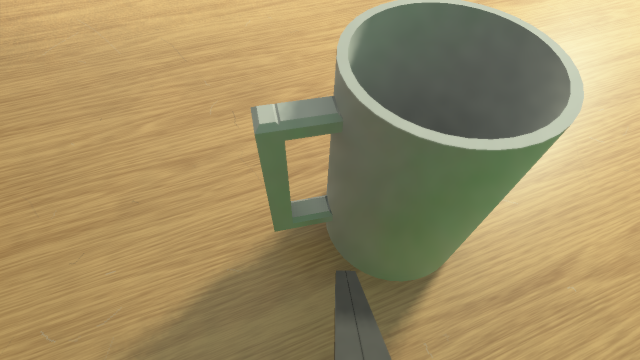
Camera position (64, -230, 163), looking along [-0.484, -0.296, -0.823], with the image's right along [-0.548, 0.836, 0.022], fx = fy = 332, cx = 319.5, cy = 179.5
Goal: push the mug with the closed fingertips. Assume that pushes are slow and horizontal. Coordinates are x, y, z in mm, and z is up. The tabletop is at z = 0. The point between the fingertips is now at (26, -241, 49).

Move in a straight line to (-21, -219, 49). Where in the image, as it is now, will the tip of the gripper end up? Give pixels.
(452, 211)

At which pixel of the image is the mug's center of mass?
(396, 171)

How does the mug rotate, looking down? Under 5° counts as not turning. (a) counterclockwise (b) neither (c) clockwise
a

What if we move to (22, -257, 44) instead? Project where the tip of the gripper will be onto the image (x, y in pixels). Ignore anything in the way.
(313, 249)

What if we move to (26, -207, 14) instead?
(410, 351)

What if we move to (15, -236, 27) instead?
(364, 279)

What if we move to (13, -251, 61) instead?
(342, 220)

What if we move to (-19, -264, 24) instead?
(347, 192)

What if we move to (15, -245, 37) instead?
(347, 258)
